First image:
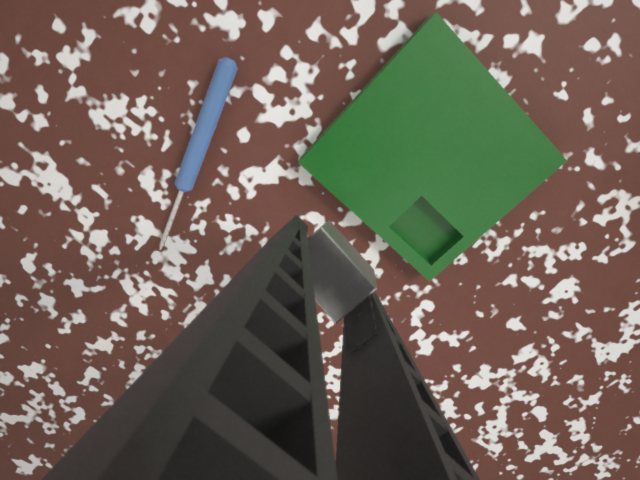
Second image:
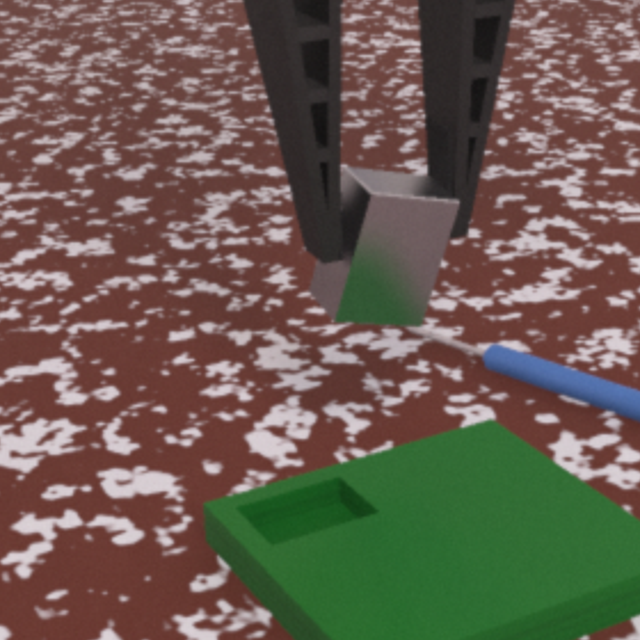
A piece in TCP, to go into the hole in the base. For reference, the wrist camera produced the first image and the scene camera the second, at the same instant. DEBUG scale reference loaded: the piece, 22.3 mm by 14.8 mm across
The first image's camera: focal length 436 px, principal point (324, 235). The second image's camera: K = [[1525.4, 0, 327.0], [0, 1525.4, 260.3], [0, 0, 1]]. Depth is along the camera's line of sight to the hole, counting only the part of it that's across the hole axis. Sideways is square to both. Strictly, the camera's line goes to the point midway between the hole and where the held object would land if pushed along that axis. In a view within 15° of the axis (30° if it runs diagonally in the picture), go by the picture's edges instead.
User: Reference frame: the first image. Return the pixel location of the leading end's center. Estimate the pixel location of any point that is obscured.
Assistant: (335, 259)
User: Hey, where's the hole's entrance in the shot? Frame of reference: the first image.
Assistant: (426, 231)
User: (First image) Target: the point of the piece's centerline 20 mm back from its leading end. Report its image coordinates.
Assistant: (331, 268)
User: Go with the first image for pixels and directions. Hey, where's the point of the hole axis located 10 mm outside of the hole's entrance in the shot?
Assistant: (432, 241)
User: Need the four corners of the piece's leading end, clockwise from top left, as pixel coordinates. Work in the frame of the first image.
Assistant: (299, 249), (329, 221), (372, 269), (341, 295)
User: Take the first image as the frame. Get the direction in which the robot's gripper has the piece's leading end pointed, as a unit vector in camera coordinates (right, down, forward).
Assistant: [0.09, -0.09, 0.99]
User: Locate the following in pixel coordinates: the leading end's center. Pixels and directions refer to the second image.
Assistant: (364, 310)
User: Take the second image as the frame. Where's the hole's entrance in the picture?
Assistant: (306, 509)
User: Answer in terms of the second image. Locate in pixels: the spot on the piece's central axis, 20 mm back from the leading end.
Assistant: (388, 230)
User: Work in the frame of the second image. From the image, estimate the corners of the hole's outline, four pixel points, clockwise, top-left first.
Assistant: (234, 507), (339, 476), (379, 512), (272, 545)
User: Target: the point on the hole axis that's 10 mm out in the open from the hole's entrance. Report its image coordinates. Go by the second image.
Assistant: (304, 468)
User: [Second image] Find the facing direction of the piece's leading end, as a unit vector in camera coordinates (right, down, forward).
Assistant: [-0.26, 0.90, 0.36]
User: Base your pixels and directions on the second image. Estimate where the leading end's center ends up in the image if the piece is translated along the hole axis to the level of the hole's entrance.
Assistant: (368, 431)
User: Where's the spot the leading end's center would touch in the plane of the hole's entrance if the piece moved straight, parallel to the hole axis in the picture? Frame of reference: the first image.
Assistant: (333, 227)
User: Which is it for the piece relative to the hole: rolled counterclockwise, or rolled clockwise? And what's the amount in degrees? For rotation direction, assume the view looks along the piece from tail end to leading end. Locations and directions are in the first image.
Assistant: 4° clockwise
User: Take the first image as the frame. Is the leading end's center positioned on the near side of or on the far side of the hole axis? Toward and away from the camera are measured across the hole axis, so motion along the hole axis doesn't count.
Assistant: near side
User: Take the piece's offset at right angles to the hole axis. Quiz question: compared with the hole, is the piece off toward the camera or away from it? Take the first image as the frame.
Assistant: Toward it
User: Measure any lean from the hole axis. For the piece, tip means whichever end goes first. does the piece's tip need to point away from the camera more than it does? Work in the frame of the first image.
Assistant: no
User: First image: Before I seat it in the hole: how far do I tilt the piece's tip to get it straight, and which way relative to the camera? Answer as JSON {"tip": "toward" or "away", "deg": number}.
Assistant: {"tip": "toward", "deg": 17}
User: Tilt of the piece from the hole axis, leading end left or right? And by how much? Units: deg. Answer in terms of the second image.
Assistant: 17° left
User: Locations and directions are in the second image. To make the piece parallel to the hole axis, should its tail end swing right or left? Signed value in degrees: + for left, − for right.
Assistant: 17
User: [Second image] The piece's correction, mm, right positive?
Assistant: -14.2 mm
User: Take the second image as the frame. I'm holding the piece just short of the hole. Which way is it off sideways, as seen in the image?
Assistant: Right.
